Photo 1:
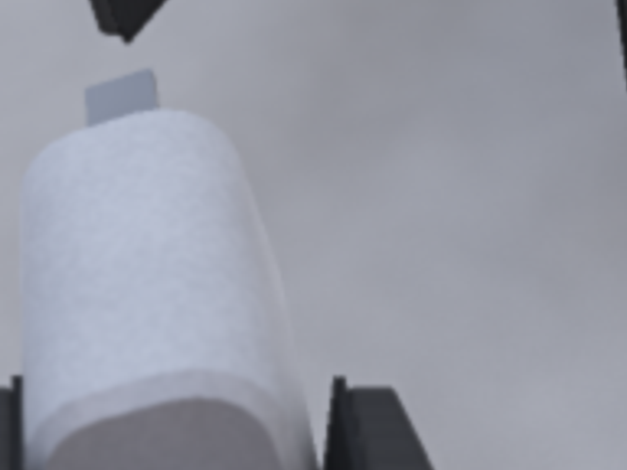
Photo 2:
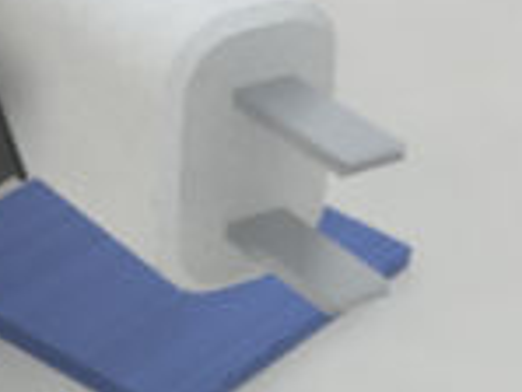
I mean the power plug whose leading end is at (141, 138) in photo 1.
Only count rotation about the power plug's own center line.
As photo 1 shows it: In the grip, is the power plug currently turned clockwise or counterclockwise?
Counterclockwise
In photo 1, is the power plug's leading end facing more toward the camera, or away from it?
Away
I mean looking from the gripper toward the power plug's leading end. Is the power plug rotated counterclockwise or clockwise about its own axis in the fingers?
Counterclockwise
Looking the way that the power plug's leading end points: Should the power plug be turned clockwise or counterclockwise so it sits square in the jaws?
Clockwise
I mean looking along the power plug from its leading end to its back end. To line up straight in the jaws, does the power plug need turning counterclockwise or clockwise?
Counterclockwise
